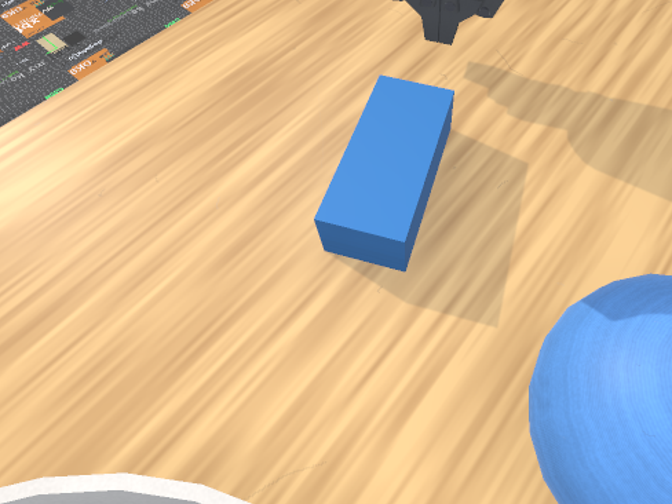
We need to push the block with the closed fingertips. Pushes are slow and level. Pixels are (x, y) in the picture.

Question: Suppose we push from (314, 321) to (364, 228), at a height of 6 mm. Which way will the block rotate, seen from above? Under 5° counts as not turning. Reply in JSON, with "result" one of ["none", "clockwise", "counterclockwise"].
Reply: {"result": "none"}
